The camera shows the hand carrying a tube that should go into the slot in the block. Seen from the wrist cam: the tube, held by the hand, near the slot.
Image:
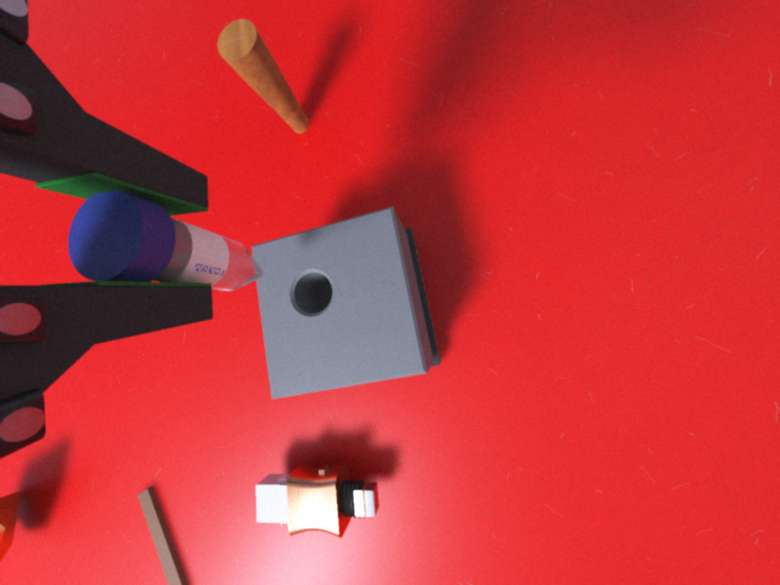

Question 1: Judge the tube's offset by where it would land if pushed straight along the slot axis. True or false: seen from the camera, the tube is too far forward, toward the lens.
False
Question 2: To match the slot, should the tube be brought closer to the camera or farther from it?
Closer
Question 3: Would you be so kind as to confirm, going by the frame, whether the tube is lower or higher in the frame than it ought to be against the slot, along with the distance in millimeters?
Higher, 3 mm
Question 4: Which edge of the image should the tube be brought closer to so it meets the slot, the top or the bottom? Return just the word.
bottom
